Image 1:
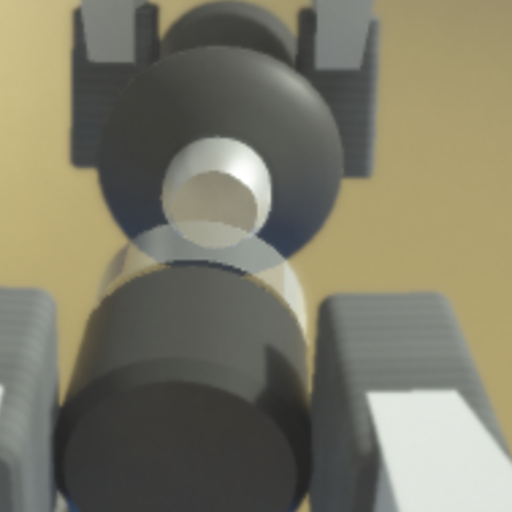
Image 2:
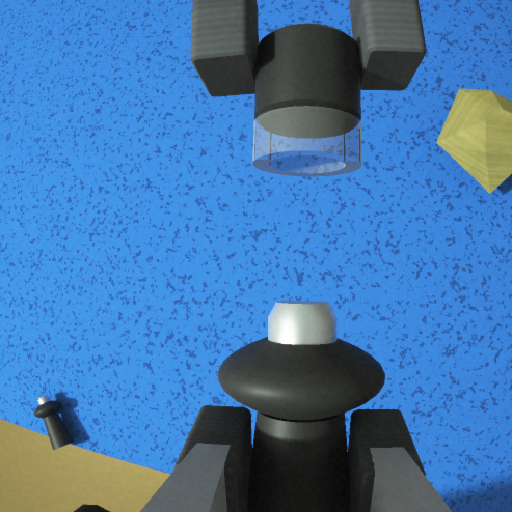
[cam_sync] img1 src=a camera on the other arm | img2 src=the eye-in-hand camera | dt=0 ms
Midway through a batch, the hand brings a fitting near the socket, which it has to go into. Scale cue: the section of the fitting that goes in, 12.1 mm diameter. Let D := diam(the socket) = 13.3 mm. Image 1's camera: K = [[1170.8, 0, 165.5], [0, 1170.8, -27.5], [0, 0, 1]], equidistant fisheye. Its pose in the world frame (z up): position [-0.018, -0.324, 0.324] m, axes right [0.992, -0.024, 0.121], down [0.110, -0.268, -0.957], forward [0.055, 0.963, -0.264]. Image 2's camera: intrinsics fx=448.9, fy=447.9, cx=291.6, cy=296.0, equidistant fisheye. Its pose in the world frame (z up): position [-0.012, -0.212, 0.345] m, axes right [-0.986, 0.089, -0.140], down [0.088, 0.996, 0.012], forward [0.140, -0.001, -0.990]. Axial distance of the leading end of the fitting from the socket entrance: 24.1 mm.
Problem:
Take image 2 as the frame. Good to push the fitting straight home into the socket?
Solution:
Yes. It's lined up and straight, so guide it straight in.
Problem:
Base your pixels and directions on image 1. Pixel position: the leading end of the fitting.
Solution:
[214, 210]
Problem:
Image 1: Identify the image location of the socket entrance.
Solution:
[198, 316]
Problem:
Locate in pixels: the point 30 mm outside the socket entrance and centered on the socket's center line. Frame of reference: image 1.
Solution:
[213, 186]
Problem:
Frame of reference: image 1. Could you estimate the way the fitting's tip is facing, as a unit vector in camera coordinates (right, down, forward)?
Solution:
[-0.08, 0.22, -0.97]
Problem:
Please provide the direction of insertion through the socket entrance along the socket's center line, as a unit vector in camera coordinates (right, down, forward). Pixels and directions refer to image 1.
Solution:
[-0.08, 0.22, -0.97]
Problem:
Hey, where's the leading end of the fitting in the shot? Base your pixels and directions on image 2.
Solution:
[302, 302]
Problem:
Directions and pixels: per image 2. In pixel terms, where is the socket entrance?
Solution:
[307, 165]
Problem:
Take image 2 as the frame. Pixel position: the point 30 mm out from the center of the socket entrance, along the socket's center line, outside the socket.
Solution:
[304, 336]
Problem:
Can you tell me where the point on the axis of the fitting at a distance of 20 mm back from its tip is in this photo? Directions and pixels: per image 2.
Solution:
[300, 412]
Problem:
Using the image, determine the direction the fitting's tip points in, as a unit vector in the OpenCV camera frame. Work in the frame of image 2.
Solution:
[0.02, -1.00, -0.05]
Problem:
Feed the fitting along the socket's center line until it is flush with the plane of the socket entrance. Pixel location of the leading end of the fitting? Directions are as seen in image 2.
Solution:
[305, 165]
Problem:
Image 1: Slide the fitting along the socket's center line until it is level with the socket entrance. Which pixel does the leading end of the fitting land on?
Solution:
[203, 319]
